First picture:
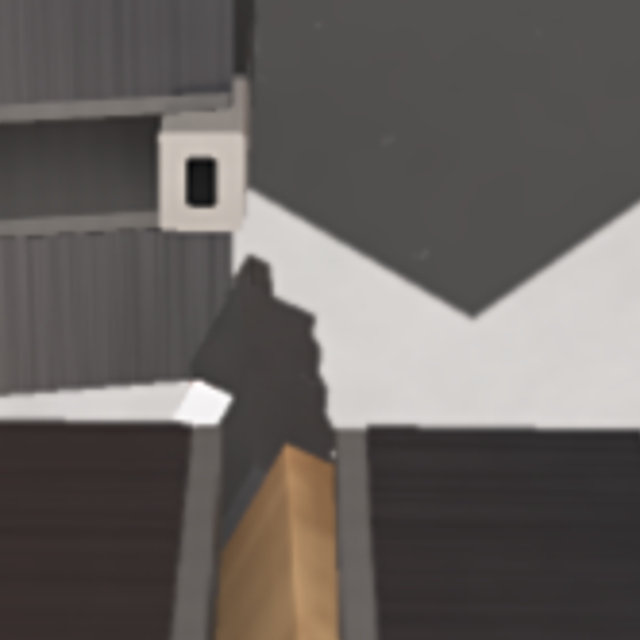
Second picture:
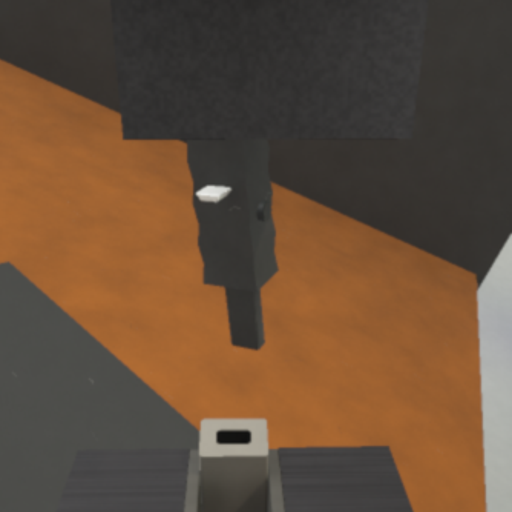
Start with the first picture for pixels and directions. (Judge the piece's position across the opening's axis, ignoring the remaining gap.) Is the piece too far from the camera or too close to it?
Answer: Too far from the camera, by 1.4 mm.
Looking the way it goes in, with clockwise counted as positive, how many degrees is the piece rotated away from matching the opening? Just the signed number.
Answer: +27
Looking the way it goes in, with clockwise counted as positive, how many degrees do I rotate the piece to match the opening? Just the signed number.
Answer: -27
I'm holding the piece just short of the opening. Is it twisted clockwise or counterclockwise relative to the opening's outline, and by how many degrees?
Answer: Clockwise, 27 degrees.
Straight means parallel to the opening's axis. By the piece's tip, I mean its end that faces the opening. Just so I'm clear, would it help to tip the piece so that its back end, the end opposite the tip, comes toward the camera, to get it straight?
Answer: No
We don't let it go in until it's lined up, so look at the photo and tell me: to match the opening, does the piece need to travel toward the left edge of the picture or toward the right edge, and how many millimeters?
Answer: Toward the left edge, 3.6 mm
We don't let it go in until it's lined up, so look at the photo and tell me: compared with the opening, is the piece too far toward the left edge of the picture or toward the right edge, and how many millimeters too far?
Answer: Toward the right edge, 3.6 mm
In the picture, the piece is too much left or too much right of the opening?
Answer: Too much right
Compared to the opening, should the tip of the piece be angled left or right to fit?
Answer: Right.
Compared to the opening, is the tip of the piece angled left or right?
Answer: Left.
